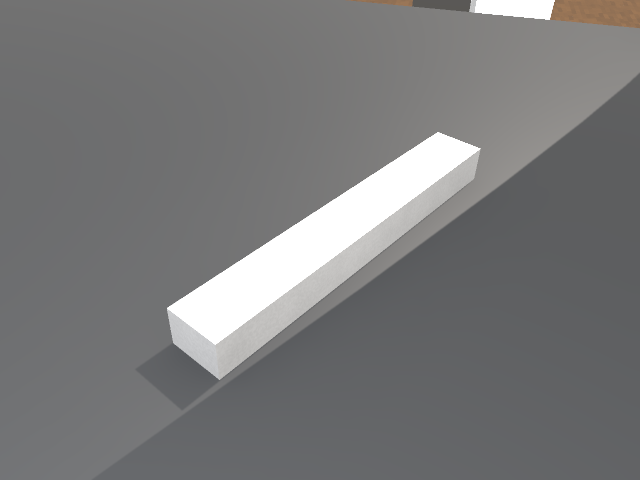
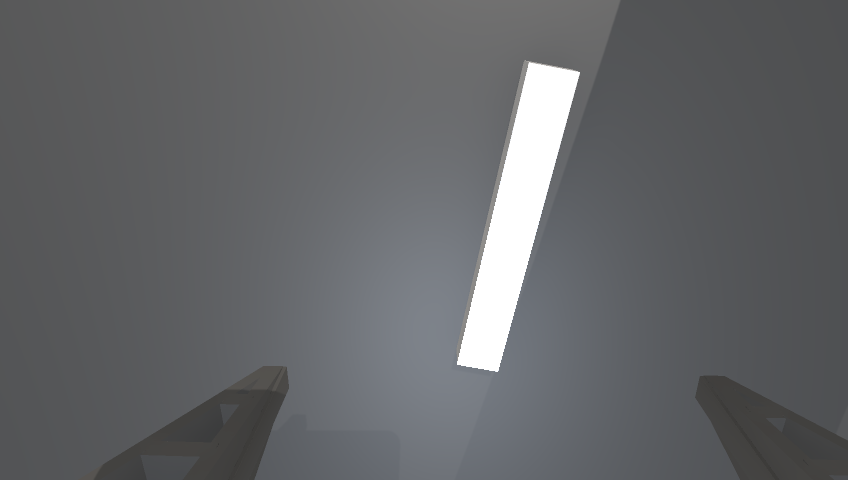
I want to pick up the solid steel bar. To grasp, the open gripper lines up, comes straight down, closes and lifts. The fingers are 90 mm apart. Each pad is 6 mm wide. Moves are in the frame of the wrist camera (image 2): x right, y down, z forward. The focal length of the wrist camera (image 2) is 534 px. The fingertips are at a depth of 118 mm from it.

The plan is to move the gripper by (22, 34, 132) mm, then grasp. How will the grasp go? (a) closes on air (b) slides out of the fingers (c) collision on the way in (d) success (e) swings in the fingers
a
